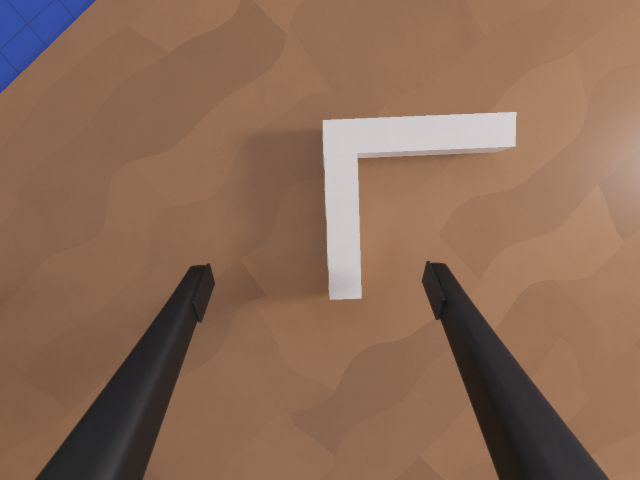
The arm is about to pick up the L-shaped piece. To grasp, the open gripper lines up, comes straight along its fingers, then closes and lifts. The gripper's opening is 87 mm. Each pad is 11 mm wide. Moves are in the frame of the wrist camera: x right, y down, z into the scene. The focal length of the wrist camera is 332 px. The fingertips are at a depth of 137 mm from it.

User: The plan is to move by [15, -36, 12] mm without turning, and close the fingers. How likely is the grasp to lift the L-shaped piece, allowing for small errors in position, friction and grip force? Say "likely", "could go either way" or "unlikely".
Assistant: could go either way
